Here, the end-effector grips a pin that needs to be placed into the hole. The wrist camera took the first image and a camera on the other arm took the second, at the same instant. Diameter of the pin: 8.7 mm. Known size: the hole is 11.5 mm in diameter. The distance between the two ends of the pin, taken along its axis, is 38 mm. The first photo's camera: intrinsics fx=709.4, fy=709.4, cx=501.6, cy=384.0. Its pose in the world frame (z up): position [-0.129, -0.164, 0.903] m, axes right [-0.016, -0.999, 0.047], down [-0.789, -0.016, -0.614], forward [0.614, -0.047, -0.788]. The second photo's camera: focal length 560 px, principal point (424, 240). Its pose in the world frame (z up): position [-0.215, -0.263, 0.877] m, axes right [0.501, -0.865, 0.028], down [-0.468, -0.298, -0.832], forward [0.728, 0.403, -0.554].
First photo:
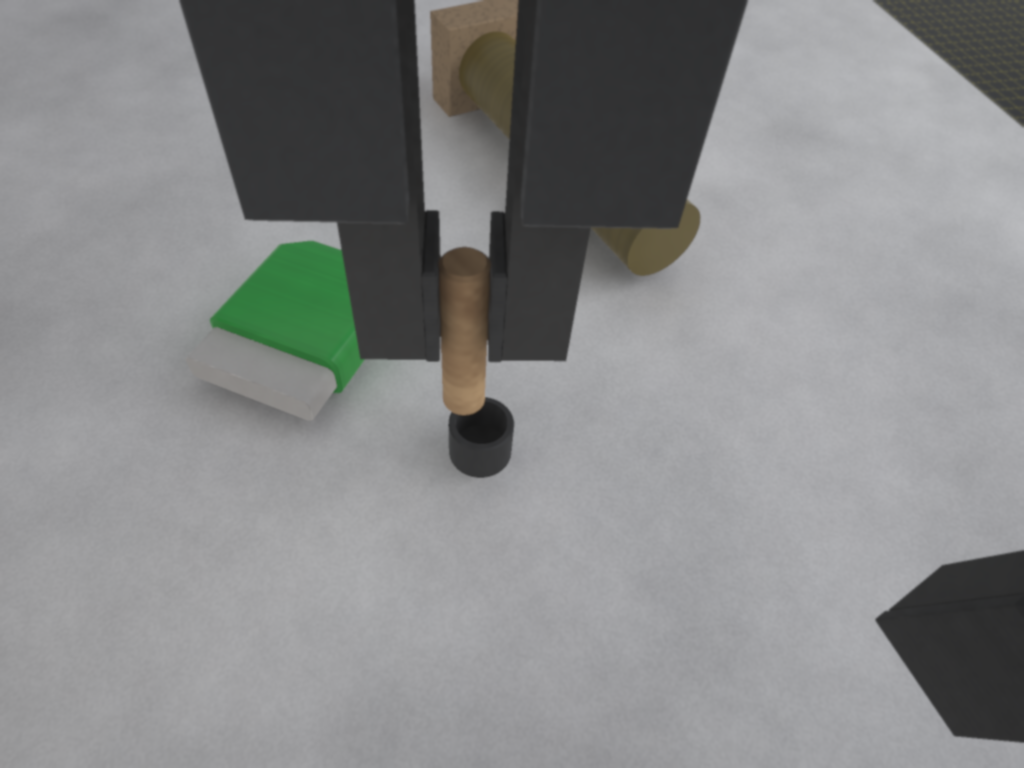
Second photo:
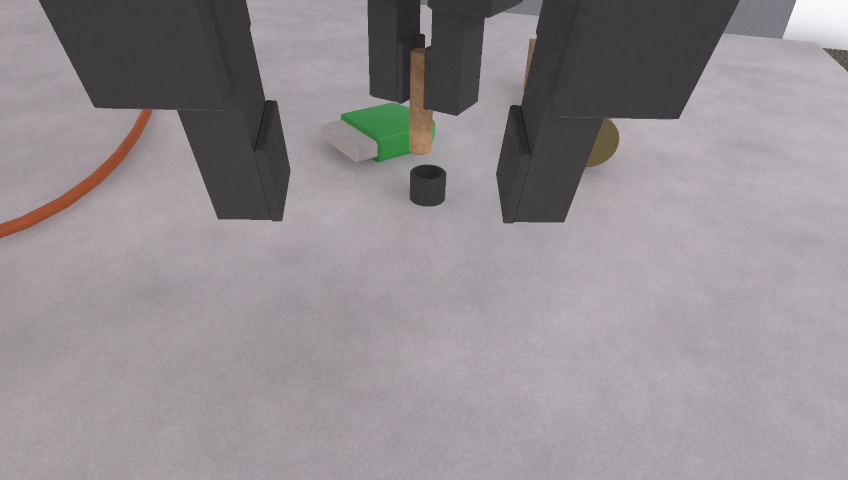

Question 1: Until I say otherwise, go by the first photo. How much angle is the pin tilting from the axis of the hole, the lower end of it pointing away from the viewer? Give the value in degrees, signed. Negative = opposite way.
0

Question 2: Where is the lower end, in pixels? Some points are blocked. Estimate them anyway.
(463, 399)

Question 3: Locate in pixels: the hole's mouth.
(481, 421)

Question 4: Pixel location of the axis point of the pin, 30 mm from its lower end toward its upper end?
(464, 297)

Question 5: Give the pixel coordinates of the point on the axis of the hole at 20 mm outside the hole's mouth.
(483, 363)

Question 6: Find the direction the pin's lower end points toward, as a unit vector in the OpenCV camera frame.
[-0.05, 0.61, 0.79]

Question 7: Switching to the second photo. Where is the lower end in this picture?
(420, 151)

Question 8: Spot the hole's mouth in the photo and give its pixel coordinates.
(428, 172)

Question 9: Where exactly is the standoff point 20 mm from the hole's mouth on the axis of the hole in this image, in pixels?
(429, 124)

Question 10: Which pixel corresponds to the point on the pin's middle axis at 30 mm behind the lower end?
(422, 74)

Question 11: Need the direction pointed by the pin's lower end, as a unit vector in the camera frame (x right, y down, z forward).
[-0.03, 0.83, 0.55]

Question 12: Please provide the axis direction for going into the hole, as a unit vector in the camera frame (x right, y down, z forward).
[-0.03, 0.83, 0.55]

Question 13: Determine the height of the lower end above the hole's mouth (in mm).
8 mm

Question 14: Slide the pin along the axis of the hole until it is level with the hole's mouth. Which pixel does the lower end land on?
(419, 169)

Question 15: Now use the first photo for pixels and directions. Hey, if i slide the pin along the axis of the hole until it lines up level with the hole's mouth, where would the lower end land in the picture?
(463, 422)

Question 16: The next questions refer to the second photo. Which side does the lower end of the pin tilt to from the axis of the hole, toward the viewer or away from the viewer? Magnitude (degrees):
0 degrees
